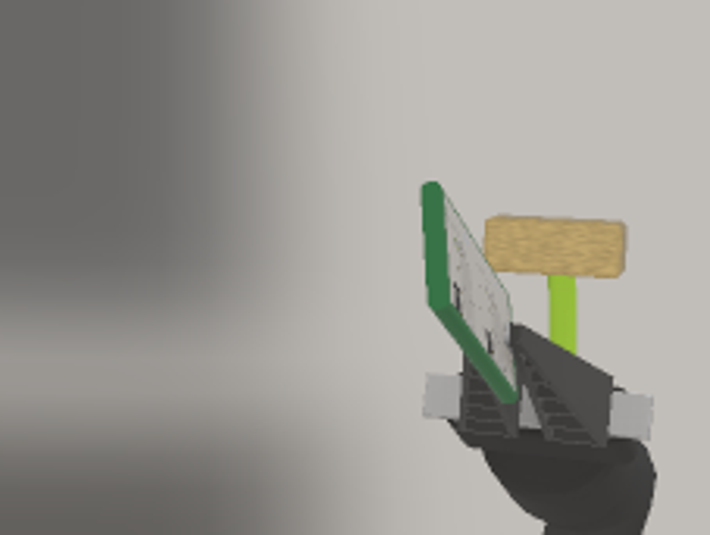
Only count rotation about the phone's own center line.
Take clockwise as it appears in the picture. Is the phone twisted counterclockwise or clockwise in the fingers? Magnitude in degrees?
counterclockwise, 11.0°
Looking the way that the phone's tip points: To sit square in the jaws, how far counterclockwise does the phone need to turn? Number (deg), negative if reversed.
11.0
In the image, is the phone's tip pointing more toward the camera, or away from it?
toward
